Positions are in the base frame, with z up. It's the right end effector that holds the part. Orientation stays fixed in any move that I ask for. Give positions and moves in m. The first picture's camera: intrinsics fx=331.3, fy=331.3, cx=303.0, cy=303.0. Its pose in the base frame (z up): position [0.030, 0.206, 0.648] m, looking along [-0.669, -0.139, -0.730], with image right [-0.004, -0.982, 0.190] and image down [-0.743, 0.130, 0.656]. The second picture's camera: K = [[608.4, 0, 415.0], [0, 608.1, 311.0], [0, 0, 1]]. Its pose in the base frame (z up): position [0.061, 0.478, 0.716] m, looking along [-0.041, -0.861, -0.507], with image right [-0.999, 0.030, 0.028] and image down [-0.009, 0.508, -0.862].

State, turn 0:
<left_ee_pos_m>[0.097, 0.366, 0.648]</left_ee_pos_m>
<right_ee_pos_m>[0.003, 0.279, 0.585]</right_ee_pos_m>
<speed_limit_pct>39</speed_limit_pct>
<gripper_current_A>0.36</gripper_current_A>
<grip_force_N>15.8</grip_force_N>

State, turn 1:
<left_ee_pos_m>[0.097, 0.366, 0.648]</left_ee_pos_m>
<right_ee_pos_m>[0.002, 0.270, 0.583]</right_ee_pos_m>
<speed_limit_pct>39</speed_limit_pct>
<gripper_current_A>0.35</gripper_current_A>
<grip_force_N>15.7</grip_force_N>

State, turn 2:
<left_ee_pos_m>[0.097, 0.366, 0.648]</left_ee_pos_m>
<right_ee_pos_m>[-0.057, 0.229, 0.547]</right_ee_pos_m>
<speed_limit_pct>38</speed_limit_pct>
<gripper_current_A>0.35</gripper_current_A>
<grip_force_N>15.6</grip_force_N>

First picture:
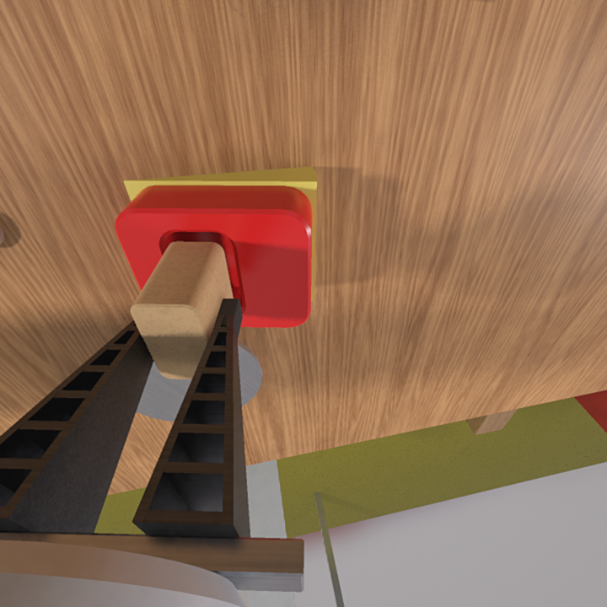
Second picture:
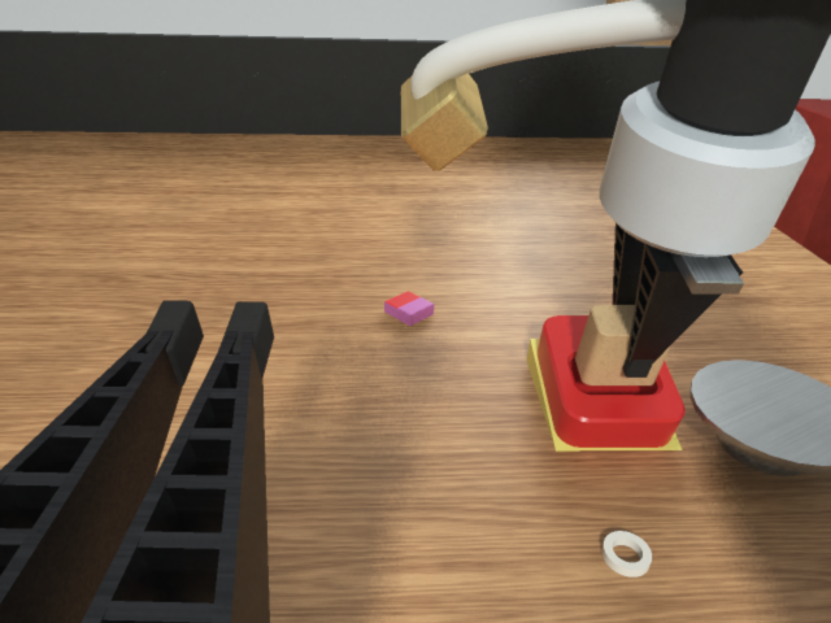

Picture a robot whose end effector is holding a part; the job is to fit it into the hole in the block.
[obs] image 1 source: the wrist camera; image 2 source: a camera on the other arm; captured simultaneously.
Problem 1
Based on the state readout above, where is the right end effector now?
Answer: [-0.057, 0.229, 0.547]

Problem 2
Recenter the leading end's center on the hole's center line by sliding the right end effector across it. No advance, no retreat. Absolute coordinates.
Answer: [-0.058, 0.229, 0.547]
